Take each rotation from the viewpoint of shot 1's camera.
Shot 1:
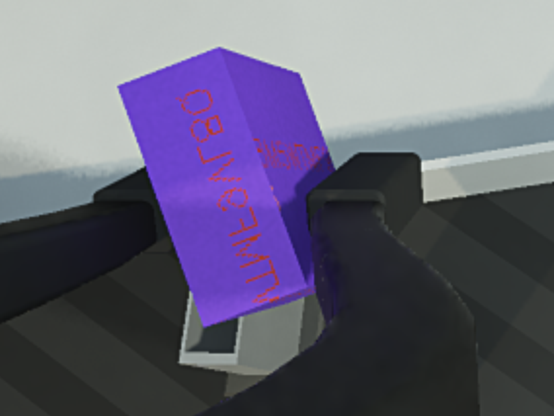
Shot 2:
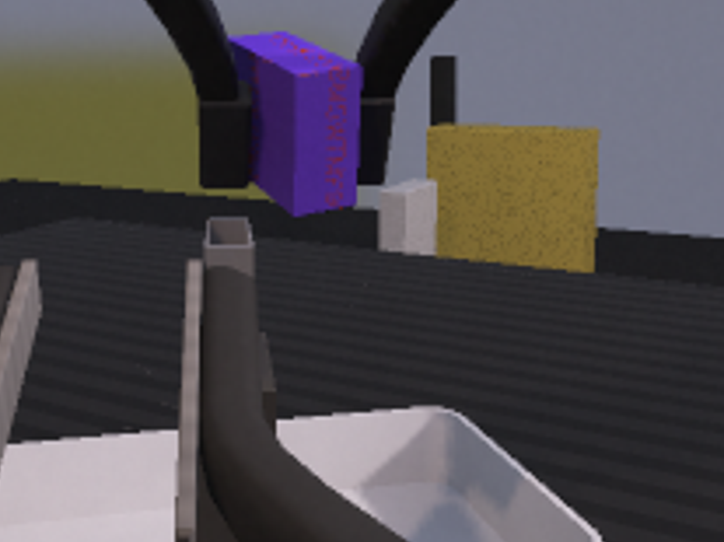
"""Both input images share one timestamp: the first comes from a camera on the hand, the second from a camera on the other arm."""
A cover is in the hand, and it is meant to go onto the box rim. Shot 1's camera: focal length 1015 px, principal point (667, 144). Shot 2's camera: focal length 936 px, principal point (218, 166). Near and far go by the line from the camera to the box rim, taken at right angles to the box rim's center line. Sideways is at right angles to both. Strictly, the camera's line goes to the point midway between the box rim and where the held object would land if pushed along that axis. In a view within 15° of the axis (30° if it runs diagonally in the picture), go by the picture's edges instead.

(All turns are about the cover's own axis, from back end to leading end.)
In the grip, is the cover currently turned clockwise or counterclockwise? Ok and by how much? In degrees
21° counterclockwise
